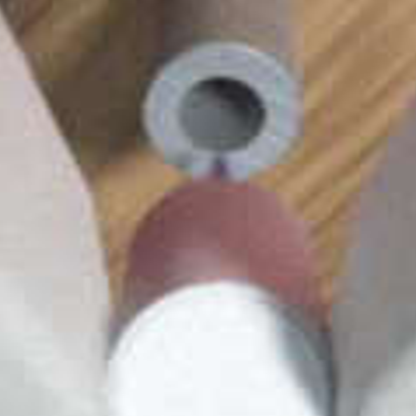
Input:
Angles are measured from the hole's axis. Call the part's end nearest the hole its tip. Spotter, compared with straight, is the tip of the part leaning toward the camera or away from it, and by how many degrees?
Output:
Away from the camera, 18°
